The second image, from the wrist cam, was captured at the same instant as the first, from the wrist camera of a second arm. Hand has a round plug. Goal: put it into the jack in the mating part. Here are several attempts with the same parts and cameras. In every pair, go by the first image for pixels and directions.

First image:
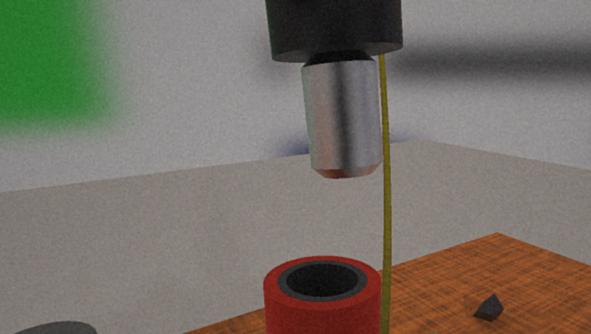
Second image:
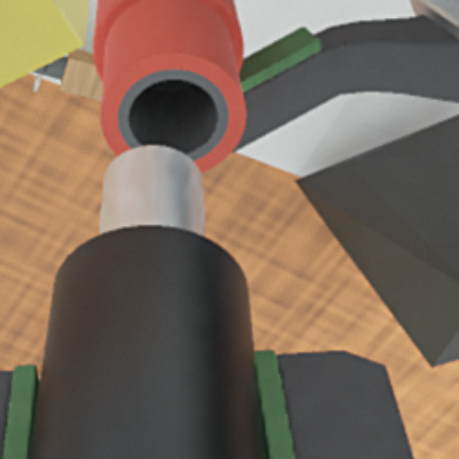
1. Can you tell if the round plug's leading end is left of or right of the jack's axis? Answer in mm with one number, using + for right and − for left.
3.3

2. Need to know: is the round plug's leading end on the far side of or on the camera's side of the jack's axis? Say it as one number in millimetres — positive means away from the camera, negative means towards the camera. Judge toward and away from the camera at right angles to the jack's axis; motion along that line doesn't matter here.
1.0

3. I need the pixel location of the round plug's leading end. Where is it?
(347, 174)

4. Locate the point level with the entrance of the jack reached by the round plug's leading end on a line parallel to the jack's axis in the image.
(347, 275)

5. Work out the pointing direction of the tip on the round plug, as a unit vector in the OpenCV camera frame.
[0.09, 0.97, 0.24]

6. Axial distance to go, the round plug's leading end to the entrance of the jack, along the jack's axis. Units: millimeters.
13.8 mm

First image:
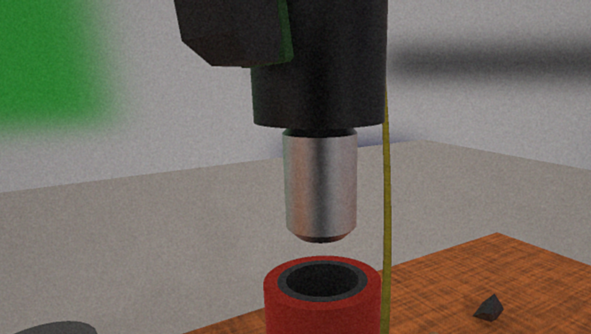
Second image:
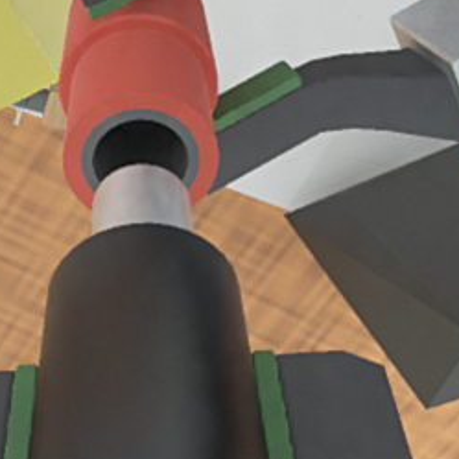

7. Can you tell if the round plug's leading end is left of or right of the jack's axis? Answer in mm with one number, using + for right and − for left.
0.0

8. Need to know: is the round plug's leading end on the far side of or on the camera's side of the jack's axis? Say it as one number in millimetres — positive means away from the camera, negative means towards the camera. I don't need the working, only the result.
0.0

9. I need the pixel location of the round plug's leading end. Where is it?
(321, 234)

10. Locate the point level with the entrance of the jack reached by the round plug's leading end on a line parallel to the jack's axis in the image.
(322, 279)

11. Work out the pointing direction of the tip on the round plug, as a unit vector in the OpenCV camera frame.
[0.00, 0.95, 0.31]

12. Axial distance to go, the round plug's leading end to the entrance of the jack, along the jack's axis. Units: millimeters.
6.3 mm

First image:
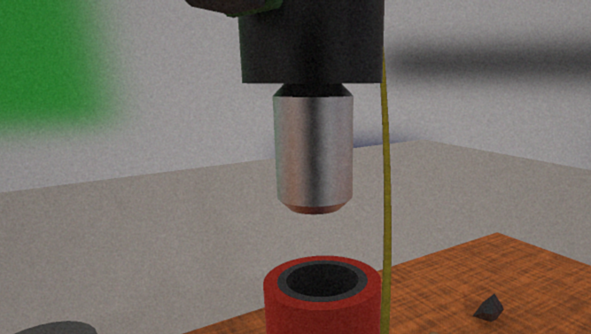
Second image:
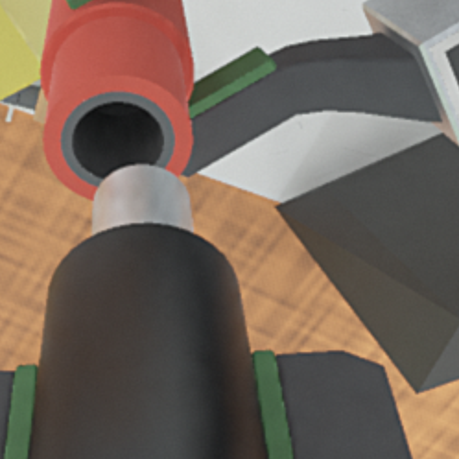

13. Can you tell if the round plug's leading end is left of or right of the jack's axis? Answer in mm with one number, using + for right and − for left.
-0.7

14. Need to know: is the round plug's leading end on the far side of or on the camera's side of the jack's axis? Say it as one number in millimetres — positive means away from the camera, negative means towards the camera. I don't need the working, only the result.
-2.1

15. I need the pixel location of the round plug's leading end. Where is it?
(315, 206)

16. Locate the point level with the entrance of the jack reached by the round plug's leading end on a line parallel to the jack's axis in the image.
(316, 286)

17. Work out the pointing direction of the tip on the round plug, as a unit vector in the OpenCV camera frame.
[0.00, 0.95, 0.30]

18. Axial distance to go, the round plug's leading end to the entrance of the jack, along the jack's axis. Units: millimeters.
10.6 mm

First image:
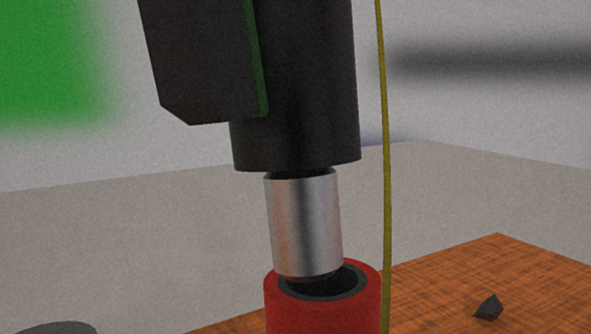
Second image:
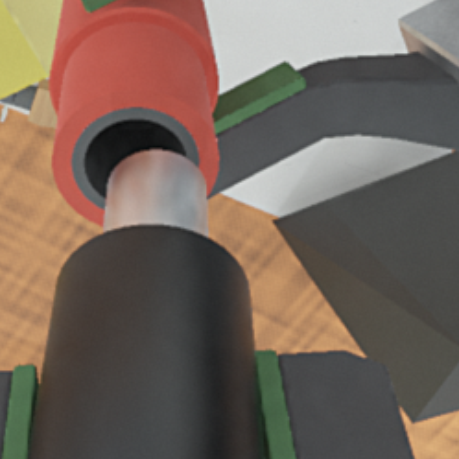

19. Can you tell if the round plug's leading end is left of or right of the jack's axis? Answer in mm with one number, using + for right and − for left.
-1.6

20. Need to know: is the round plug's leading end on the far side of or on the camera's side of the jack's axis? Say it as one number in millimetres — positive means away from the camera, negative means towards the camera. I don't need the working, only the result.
-1.4

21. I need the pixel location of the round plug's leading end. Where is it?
(309, 273)

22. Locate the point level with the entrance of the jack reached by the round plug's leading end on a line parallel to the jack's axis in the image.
(310, 284)

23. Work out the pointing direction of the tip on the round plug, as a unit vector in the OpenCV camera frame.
[0.08, 0.97, 0.22]

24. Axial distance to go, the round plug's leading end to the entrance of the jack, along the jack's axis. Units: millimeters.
1.6 mm

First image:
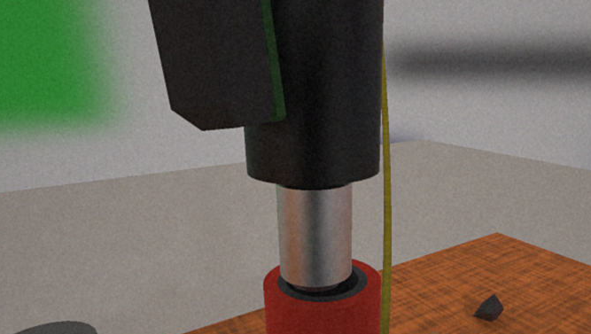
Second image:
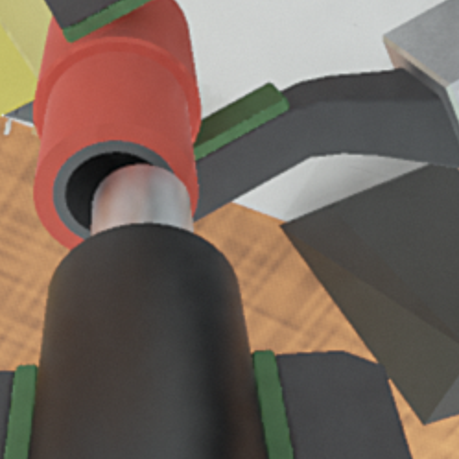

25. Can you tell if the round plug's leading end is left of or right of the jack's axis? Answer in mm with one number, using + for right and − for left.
-0.8

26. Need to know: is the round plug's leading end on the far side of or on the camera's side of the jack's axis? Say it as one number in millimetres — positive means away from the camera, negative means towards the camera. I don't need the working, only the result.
-2.3

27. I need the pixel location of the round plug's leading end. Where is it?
(316, 279)

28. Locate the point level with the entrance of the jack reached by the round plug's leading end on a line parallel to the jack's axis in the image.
(316, 287)

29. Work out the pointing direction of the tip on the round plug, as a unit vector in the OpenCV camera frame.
[0.00, 0.95, 0.31]

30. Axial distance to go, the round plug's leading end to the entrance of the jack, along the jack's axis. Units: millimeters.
1.1 mm
